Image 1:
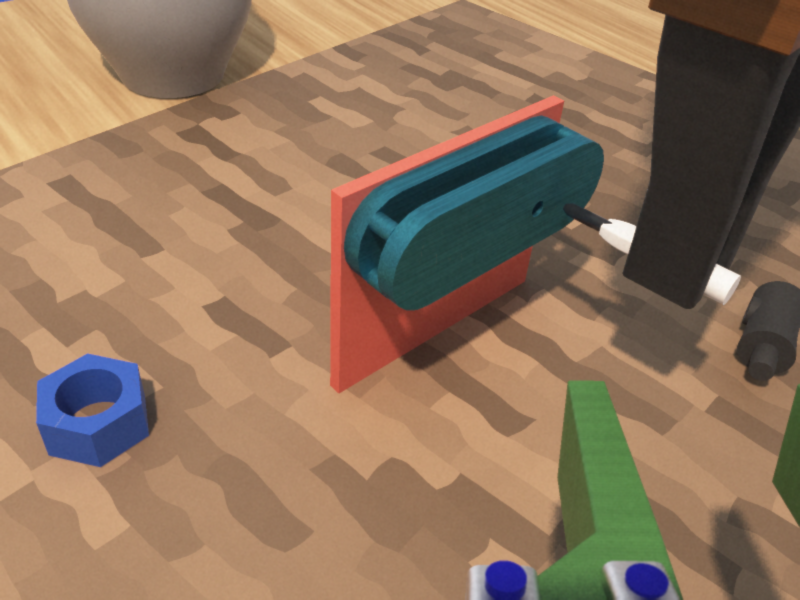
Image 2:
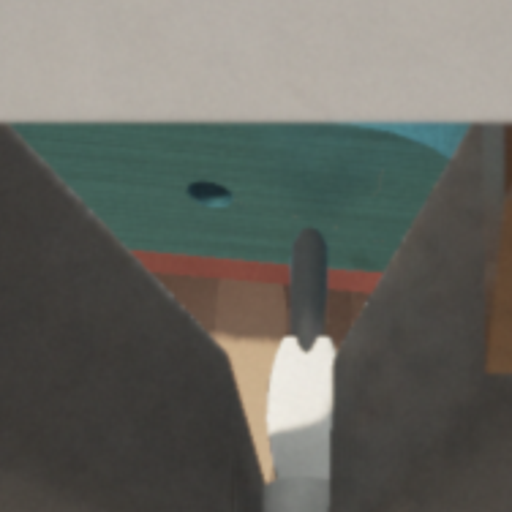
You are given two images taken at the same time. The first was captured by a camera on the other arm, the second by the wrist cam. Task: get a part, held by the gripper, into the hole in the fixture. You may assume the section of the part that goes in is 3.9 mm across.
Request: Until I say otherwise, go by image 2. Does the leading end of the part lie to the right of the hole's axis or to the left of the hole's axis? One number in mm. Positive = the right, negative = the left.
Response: 10.8
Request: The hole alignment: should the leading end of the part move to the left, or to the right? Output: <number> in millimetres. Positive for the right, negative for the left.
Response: -10.8
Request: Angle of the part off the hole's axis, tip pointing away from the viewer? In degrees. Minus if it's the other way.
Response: 1
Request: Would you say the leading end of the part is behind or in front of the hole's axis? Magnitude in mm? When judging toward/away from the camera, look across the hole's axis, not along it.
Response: 0.9 mm behind
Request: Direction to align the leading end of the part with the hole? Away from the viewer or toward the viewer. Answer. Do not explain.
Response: toward
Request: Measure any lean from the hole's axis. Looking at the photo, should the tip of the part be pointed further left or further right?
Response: It should be pointed further right.
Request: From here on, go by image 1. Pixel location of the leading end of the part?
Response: (565, 206)
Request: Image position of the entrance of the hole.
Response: (538, 208)
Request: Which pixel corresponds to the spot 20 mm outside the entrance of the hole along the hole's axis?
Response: (596, 244)
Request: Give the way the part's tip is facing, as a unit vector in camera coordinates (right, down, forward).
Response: [-0.74, -0.48, 0.47]
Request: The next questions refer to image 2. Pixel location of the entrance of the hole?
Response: (209, 194)
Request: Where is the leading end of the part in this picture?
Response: (310, 233)
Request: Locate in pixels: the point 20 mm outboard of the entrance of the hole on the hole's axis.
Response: (181, 371)
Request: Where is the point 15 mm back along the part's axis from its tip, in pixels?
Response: (307, 364)
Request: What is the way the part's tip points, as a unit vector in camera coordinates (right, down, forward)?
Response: [0.00, -0.96, 0.28]
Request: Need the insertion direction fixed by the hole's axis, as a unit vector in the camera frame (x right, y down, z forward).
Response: [0.10, -0.96, 0.28]
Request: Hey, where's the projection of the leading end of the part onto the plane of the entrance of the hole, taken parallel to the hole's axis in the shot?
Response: (312, 218)
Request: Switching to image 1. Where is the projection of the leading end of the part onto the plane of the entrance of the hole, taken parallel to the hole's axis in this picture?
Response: (560, 203)
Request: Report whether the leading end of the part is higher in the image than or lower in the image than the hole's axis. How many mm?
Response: 4.2 mm higher
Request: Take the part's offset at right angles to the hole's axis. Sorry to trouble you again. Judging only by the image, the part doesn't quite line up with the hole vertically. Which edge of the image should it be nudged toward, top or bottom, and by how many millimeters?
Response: Bottom, 4.2 mm
